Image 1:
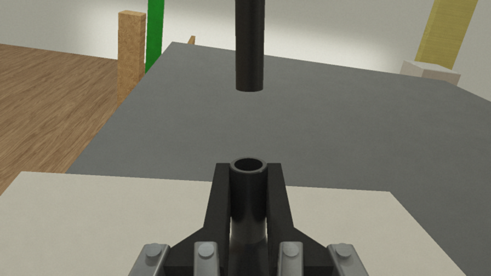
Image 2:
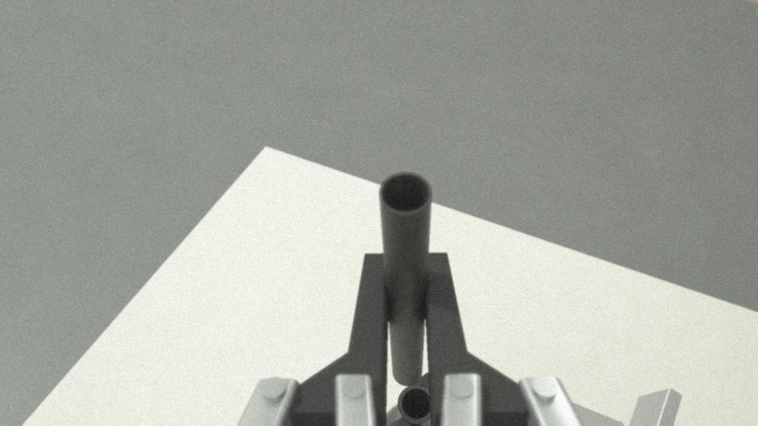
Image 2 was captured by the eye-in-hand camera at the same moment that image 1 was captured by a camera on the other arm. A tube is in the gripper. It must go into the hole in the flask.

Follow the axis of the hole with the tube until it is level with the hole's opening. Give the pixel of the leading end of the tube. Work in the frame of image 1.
x=249, y=159
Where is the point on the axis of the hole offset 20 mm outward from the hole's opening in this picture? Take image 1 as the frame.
x=248, y=113
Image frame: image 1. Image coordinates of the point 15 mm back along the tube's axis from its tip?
x=249, y=45
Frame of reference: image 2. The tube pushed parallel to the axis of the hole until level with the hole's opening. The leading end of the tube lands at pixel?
x=407, y=397
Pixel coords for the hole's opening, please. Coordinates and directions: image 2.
x=416, y=403
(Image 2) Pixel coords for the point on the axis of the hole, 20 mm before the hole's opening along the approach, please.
x=417, y=386
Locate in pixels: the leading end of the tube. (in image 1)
x=249, y=88
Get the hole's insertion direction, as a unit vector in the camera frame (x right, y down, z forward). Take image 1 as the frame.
[0.00, 0.93, 0.38]
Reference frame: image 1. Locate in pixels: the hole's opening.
x=248, y=164
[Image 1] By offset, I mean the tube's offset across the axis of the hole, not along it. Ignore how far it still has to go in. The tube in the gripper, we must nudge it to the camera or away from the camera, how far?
To the camera, 3.9 mm.
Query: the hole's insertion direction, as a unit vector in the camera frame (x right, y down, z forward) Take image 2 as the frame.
[0.04, 0.57, 0.82]
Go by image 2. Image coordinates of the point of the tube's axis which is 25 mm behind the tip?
x=407, y=341
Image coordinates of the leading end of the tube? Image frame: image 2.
x=407, y=371
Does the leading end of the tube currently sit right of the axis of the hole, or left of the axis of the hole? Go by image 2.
Left
